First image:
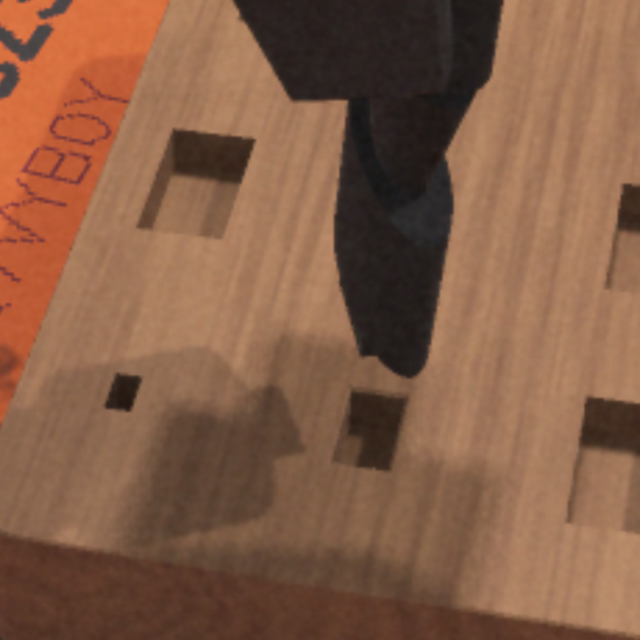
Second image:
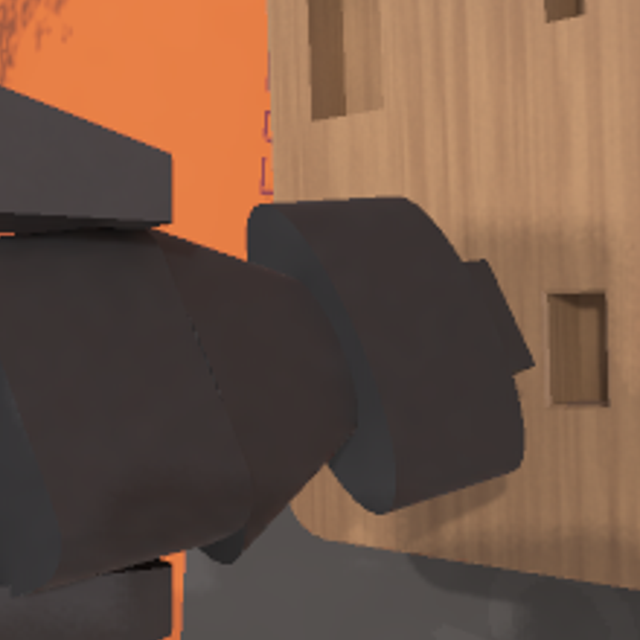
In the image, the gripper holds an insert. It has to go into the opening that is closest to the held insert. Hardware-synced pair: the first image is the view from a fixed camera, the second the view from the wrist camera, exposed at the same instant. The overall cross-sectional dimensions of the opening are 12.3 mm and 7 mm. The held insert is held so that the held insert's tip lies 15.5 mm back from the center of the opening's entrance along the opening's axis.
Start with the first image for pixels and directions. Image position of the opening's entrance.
(369, 428)

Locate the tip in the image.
(375, 318)

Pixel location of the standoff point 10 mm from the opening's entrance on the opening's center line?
(370, 371)

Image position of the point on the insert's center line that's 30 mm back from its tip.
(401, 135)

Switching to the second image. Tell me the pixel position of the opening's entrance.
(575, 349)

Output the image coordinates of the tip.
(486, 324)

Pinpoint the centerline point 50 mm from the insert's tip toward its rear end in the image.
(142, 386)

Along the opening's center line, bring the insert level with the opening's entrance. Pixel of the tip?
(573, 318)

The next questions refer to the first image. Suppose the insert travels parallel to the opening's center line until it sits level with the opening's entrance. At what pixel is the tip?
(373, 407)

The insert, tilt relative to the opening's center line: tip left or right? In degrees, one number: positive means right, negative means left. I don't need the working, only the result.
-4

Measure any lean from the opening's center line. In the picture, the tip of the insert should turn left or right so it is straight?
right

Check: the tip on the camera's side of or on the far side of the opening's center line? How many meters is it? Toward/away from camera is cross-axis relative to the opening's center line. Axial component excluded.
Far side, 0.0034 m

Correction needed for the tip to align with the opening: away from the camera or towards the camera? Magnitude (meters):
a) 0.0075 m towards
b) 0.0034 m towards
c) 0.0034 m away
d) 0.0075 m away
b

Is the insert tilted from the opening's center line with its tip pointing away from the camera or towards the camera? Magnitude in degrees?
Away, 4 degrees

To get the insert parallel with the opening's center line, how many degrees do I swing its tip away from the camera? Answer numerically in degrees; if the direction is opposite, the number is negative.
-4

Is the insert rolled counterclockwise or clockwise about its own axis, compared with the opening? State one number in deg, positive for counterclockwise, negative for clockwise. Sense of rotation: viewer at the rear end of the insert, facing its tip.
23

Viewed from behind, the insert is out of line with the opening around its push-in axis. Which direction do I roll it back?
Clockwise

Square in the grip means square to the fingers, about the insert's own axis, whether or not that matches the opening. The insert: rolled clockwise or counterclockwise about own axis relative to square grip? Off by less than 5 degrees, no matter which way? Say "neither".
Counterclockwise
